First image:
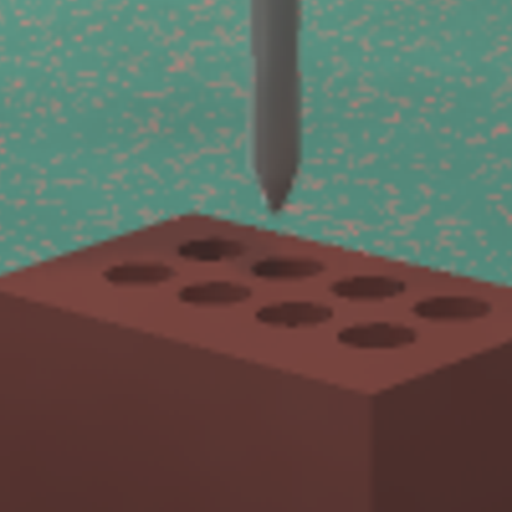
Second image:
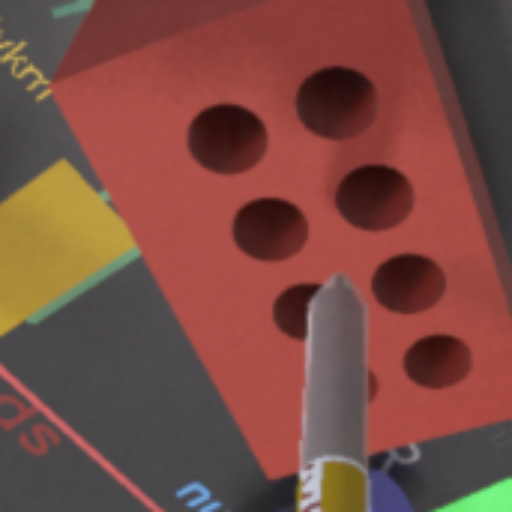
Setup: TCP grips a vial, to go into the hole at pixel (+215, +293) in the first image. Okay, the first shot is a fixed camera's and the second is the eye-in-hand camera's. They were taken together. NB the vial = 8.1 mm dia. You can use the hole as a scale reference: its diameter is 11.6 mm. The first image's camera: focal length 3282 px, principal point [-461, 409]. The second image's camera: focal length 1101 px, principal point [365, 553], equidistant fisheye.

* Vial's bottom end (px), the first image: [276, 214]
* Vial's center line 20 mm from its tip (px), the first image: [275, 91]
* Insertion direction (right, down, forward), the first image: [0.09, 0.94, 0.33]
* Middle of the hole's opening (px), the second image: [270, 230]
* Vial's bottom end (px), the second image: [339, 277]
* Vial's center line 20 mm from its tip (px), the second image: [337, 372]
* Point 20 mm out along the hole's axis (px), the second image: [262, 308]
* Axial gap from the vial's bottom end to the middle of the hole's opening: 0.0114 m
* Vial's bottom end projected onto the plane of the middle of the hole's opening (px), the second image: [340, 234]
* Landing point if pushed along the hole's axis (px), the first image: [278, 283]

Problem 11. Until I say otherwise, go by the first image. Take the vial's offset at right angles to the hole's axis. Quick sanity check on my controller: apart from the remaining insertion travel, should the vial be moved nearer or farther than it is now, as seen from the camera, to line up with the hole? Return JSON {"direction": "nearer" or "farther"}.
{"direction": "nearer"}

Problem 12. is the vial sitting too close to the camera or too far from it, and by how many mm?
too far from the camera, 4.0 mm

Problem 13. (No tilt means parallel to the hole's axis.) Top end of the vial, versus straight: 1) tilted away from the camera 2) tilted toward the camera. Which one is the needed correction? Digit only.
1

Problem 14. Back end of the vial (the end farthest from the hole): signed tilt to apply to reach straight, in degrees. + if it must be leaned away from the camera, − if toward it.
3°

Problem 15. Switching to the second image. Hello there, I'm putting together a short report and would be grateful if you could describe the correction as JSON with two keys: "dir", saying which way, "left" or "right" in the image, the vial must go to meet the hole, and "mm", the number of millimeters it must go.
{"dir": "left", "mm": 10.4}
